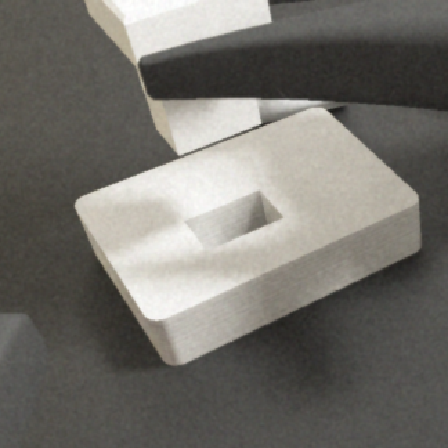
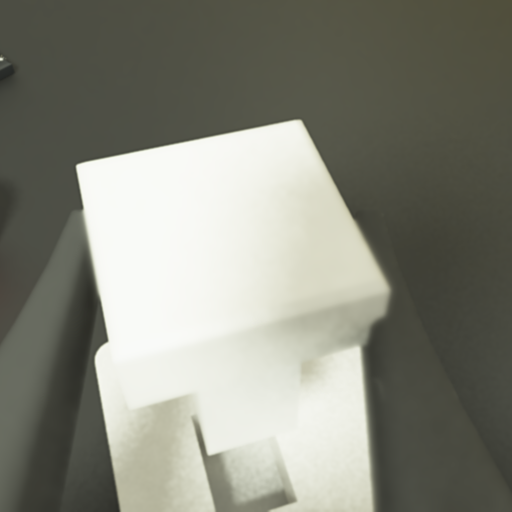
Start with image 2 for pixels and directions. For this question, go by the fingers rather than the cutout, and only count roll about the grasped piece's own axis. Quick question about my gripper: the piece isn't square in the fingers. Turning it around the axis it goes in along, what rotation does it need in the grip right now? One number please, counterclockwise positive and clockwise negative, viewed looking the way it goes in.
-18°
